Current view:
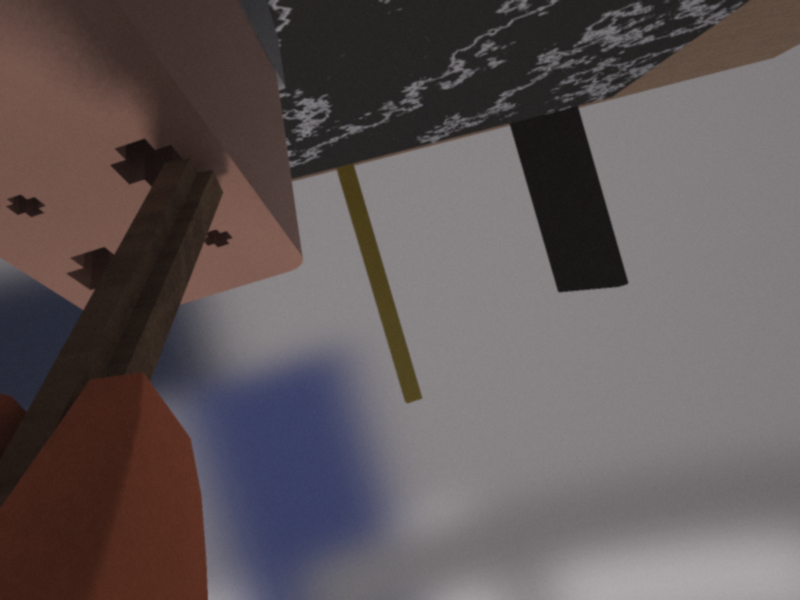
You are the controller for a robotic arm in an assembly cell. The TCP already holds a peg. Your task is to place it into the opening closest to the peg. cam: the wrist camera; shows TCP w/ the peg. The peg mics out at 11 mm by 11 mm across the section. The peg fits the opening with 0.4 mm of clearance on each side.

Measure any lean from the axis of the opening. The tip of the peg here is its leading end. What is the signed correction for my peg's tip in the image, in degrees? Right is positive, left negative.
-15.3°
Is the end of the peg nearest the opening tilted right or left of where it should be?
right
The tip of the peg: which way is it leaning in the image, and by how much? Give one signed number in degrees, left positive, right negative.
-15.3°
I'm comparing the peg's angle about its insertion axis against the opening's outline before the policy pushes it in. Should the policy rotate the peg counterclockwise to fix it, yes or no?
Yes.
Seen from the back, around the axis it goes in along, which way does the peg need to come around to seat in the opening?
Counterclockwise
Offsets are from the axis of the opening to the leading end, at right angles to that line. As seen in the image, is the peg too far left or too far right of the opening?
Too far right
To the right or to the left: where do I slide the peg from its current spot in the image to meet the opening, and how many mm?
To the left, 7.0 mm
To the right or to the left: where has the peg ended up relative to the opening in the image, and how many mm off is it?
To the right, 7.0 mm
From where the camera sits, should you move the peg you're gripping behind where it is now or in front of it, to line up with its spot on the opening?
In front
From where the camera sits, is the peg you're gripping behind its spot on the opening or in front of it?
Behind
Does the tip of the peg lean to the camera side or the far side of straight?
It leans to the far side, by 15.0°.
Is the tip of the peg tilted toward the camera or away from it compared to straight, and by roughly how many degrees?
Away from the camera, 15.0°
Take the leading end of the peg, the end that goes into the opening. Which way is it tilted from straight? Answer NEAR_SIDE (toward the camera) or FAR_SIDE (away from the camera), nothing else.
FAR_SIDE
